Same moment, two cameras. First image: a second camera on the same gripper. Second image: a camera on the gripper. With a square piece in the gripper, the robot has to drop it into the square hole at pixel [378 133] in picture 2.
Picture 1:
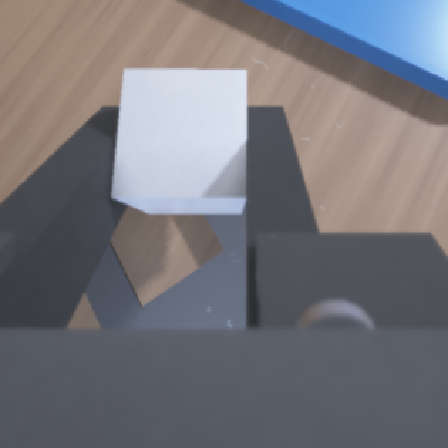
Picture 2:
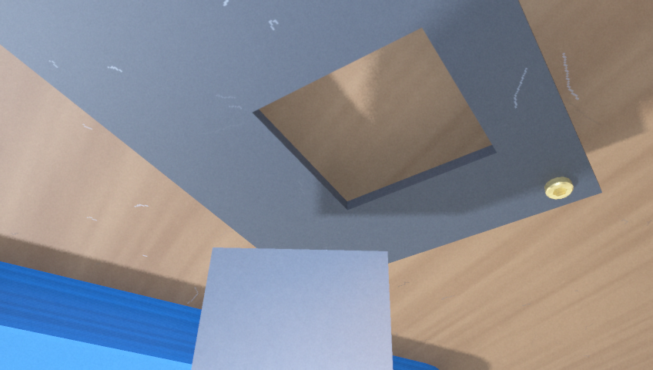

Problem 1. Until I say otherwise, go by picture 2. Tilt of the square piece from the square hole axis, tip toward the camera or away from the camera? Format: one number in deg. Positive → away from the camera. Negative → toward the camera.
-1
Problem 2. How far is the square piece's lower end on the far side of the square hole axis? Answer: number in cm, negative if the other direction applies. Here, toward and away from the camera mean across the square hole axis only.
1.6
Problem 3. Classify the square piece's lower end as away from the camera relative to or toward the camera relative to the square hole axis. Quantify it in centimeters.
away, 1.6 cm
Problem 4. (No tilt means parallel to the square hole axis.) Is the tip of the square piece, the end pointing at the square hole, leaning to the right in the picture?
Yes
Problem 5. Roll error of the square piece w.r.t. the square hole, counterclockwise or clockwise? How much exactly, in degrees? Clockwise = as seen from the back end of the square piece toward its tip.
clockwise, 32°
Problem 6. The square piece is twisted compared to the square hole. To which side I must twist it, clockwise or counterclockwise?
Counterclockwise
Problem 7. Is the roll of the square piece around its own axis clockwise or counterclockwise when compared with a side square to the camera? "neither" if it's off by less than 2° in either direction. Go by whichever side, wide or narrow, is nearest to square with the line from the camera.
counterclockwise
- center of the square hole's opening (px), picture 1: [160, 234]
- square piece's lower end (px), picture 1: [197, 167]
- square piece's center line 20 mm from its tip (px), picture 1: [191, 153]
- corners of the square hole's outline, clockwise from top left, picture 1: [97, 219], [178, 168], [224, 250], [141, 307]
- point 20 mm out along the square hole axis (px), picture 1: [147, 234]
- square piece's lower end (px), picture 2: [302, 292]
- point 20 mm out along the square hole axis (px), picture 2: [388, 249]
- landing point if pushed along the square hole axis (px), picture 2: [305, 203]
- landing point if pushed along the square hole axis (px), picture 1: [201, 174]
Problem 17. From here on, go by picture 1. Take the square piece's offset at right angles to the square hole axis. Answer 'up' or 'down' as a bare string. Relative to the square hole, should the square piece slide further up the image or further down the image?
down
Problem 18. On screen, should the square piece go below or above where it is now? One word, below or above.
below
